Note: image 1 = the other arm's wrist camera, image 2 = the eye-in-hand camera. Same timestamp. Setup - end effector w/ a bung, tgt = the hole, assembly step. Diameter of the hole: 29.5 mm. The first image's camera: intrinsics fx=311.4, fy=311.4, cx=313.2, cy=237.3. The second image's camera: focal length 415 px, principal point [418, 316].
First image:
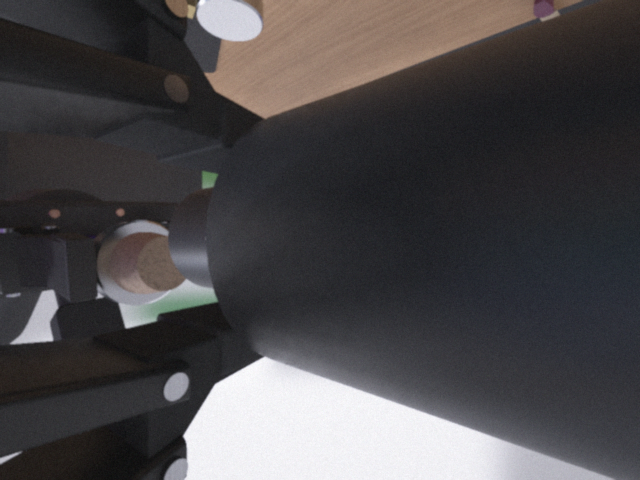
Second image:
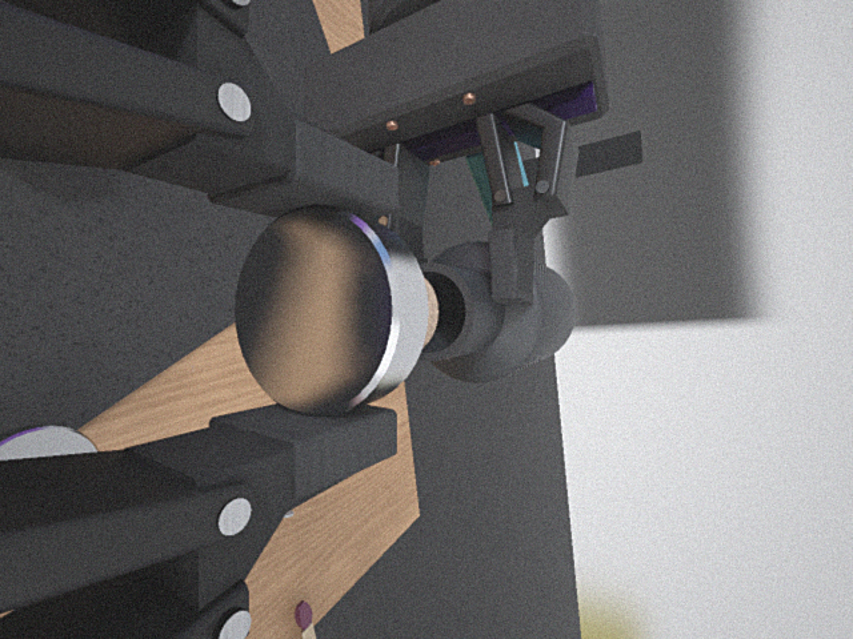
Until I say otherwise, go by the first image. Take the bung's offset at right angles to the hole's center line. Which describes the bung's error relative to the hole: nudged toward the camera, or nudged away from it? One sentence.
It's nudged away from the camera.

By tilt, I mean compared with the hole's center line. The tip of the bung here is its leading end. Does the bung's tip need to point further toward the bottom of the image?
Yes

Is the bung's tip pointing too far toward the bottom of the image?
No
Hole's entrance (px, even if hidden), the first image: [217, 237]
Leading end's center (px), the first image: [166, 263]
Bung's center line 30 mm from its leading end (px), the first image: [136, 262]
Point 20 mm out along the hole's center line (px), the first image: [187, 237]
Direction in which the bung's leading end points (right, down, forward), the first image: [0.78, -0.03, -0.62]
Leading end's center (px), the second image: [397, 312]
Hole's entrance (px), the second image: [427, 312]
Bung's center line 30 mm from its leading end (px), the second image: [321, 311]
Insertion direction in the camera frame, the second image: [0.48, -0.01, 0.88]
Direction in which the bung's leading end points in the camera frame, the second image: [0.46, 0.00, 0.89]
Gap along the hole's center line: 39.2 mm
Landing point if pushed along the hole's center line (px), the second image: [456, 312]
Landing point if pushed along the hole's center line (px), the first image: [219, 269]

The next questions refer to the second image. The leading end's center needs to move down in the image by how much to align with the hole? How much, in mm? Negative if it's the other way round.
0.0
